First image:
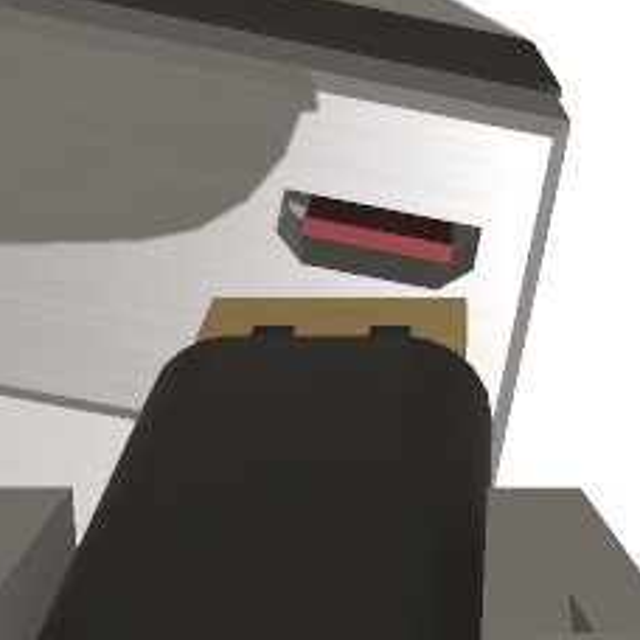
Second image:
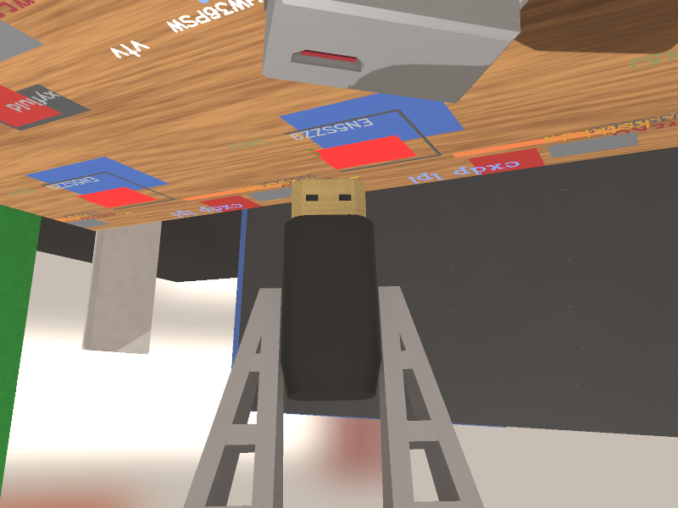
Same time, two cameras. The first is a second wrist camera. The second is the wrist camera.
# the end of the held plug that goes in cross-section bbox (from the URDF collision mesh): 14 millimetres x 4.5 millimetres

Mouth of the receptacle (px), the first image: (376, 242)
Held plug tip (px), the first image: (341, 332)
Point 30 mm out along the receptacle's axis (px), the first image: (351, 374)
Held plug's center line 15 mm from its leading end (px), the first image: (305, 487)
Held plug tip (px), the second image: (328, 183)
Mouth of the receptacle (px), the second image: (328, 60)
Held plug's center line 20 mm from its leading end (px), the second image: (329, 280)
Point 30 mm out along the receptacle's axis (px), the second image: (323, 203)
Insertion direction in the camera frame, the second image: [0.03, -0.98, 0.22]
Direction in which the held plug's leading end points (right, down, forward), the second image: [-0.02, -0.92, 0.40]
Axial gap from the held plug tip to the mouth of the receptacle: 25.7 mm
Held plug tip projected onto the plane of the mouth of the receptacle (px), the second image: (332, 63)
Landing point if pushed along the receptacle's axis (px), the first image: (365, 229)
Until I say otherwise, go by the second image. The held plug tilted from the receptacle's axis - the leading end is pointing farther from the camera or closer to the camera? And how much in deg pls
11 degrees farther
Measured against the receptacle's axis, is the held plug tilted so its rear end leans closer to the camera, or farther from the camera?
Closer
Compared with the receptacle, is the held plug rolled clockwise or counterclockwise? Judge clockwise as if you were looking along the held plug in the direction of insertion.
Counterclockwise
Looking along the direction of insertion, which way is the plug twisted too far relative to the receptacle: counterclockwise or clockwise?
counterclockwise
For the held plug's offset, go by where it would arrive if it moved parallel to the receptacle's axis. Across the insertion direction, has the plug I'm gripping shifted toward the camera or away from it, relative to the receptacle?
It has shifted away from the camera.
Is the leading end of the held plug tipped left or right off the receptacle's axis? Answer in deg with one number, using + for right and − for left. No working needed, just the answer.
-2
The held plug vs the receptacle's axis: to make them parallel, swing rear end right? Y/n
No
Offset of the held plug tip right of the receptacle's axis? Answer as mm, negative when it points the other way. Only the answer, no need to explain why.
0.8
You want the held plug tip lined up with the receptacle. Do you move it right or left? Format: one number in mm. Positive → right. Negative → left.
-0.8
